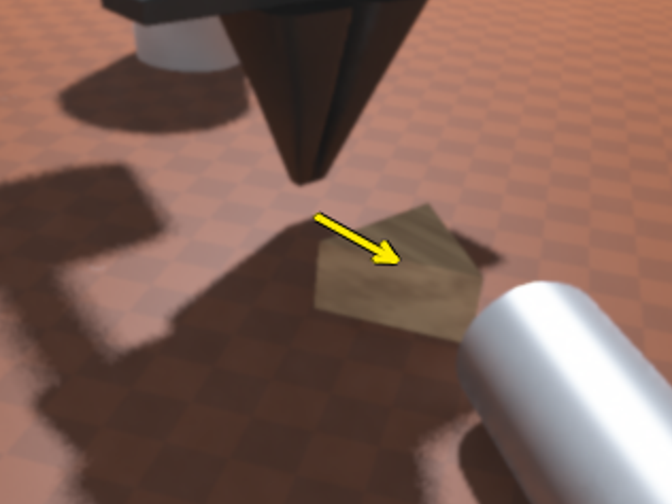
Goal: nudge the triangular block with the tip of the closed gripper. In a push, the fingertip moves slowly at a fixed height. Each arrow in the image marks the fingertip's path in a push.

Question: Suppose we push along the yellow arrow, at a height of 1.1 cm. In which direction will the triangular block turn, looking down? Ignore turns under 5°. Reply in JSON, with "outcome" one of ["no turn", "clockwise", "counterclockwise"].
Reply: {"outcome": "no turn"}
